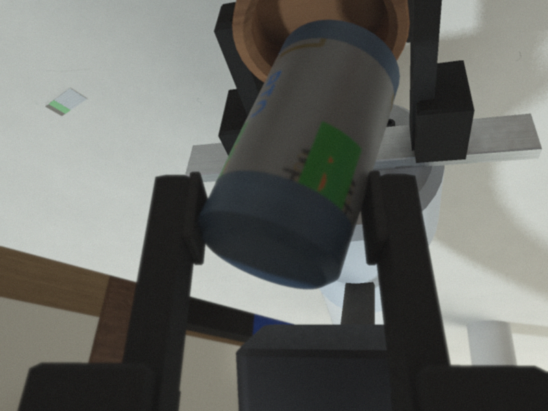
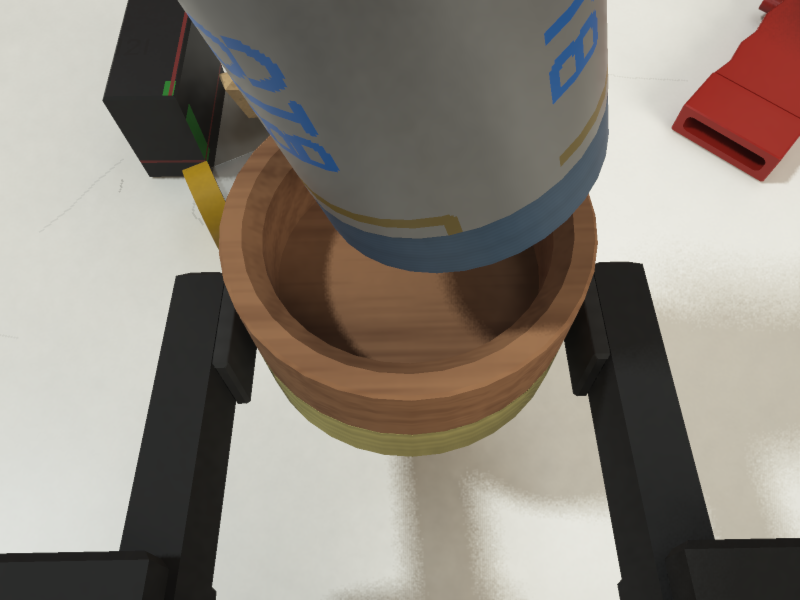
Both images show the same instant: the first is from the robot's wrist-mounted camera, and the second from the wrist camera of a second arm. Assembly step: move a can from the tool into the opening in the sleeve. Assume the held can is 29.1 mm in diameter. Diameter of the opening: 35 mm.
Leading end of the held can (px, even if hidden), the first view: x=340, y=66
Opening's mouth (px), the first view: x=318, y=38
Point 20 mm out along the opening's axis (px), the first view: x=316, y=96
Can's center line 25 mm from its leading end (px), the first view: x=308, y=147
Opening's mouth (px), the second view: x=406, y=218
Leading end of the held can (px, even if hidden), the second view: x=459, y=159
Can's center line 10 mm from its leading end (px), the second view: x=435, y=86
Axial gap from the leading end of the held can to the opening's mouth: 1.08 cm
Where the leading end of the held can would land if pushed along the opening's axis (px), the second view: x=454, y=219
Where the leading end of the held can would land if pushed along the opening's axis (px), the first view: x=340, y=36
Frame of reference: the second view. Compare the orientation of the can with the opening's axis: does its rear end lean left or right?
Left
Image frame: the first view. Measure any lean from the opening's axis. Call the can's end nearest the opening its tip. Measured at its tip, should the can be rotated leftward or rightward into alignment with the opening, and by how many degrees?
Leftward, 16°
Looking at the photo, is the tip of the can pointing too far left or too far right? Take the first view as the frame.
It's pointing too far right.
